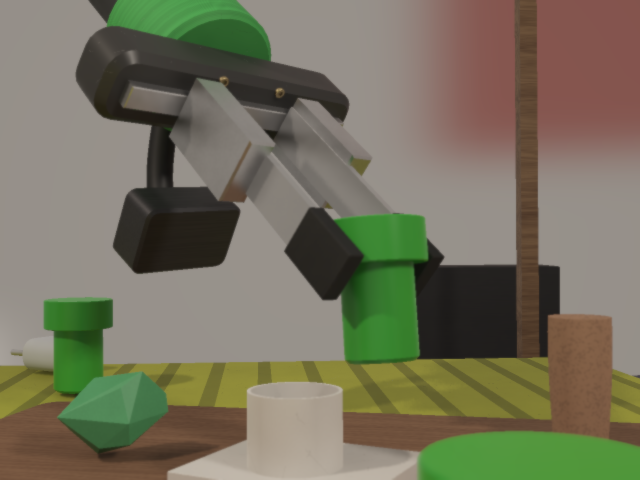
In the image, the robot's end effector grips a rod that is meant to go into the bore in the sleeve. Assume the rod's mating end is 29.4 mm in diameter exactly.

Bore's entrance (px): [294, 390]
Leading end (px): [382, 361]
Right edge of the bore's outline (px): [339, 390]
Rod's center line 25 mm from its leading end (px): [378, 297]
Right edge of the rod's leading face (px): [415, 359]
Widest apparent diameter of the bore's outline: 89 px
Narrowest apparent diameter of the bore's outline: 16 px
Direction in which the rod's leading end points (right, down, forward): [0.06, 0.99, -0.10]
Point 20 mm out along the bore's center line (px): [294, 335]
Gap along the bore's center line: 7.5 mm
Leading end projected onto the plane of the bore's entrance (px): [382, 380]
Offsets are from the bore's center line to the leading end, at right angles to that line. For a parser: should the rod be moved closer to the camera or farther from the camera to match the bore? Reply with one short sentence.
It should be moved closer to the camera.
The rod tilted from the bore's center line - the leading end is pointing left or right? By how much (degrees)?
3.1° right
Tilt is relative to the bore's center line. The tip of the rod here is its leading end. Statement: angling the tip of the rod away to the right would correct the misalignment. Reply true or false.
false
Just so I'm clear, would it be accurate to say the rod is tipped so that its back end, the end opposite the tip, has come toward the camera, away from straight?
No
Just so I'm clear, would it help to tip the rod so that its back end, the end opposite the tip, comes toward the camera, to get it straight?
Yes
